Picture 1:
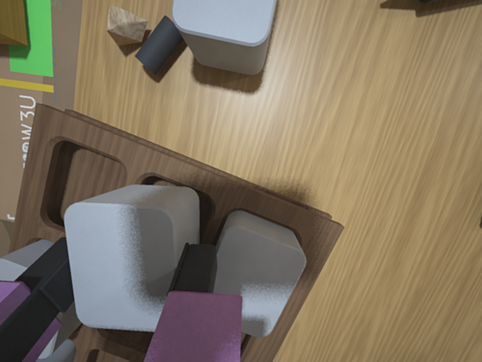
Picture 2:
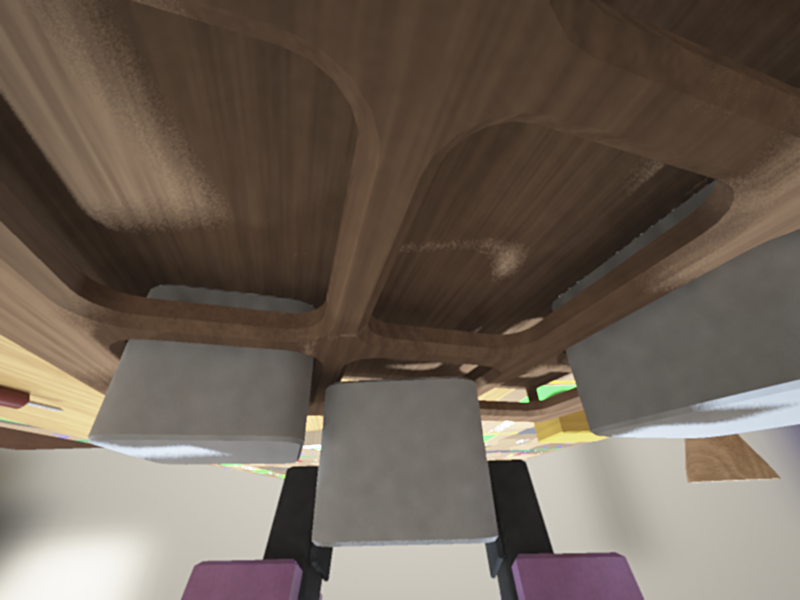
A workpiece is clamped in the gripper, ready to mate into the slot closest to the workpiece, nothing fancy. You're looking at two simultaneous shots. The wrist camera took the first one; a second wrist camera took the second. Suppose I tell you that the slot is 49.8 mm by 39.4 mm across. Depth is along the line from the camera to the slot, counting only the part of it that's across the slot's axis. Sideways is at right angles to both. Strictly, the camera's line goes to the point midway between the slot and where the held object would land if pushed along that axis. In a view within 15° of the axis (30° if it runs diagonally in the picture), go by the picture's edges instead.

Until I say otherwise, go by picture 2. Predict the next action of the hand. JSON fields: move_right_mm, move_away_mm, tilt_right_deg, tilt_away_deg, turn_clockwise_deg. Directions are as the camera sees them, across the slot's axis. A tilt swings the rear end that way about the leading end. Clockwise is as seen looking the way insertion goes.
{"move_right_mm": 0.2, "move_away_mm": 0.1, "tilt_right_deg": 0, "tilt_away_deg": 0, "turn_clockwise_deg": 20}
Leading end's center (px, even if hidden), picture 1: (162, 232)
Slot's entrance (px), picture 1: (164, 229)
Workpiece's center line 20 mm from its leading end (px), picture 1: (141, 253)
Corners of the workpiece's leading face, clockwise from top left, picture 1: (123, 185), (197, 188), (198, 275), (130, 271)
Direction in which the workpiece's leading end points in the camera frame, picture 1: [0.04, -0.18, 0.98]
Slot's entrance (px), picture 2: (404, 392)
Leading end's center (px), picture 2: (403, 402)
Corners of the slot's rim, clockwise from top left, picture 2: (354, 358), (503, 370), (433, 412), (330, 408)
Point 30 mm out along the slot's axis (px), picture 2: (408, 506)
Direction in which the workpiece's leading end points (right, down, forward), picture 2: [-0.02, -0.86, 0.51]
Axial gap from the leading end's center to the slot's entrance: 3.2 mm
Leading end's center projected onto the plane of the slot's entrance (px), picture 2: (403, 392)
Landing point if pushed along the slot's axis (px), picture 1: (164, 229)
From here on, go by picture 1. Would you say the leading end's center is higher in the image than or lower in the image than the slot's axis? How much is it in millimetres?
0.2 mm lower
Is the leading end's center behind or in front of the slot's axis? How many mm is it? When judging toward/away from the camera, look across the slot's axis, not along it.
0.1 mm in front
